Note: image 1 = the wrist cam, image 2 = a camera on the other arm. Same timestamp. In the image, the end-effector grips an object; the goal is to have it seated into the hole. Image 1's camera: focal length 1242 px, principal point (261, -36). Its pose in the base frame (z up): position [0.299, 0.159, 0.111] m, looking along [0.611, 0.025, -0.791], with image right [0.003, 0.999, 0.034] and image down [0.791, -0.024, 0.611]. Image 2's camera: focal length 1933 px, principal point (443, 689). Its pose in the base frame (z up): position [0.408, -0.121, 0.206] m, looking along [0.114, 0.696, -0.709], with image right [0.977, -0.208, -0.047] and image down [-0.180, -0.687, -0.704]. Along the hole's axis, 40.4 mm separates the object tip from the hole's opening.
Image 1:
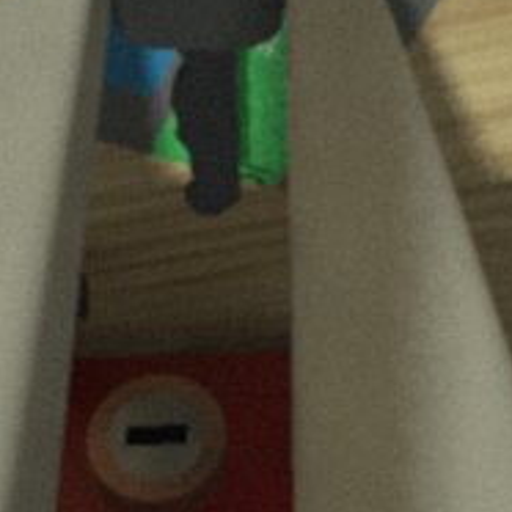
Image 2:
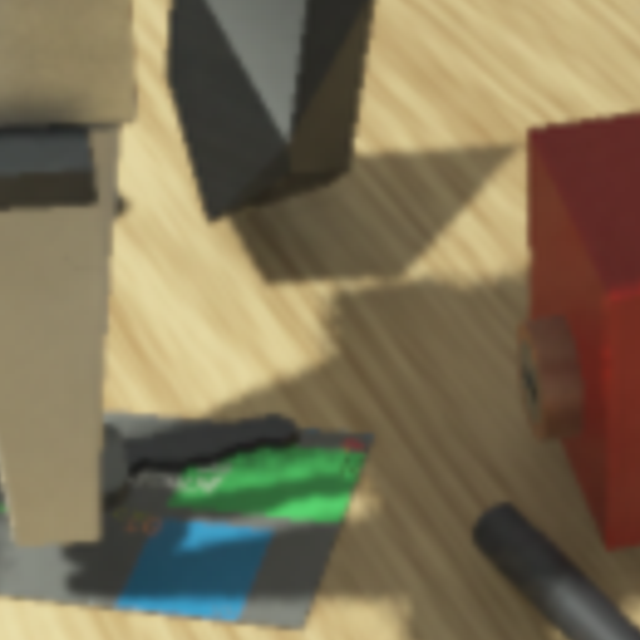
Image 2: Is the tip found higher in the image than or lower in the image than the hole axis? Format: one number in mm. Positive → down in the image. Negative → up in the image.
1.8

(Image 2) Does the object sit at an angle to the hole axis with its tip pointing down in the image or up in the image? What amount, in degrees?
0 deg

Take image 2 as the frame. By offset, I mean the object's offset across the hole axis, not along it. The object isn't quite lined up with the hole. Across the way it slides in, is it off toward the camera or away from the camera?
away

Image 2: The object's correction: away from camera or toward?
Toward the camera.

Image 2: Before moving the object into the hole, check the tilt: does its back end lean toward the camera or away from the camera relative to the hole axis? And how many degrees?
0 deg
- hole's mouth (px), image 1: (156, 435)
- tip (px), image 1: (209, 208)
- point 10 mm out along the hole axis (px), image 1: (153, 397)
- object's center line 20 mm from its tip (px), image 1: (204, 103)
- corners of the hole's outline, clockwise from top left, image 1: (126, 426), (188, 424), (187, 444), (125, 446)
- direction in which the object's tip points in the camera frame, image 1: [0.01, 0.80, 0.61]
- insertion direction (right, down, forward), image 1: [0.00, 0.79, 0.61]
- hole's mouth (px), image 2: (530, 381)
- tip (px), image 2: (297, 431)
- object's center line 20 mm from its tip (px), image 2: (186, 450)
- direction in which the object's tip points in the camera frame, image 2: [0.98, -0.19, 0.11]
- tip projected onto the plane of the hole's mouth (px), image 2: (518, 394)
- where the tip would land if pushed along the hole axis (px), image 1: (216, 380)

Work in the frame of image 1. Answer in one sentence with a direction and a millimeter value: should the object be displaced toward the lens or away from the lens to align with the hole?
It should be displaced 8.5 mm toward the lens.
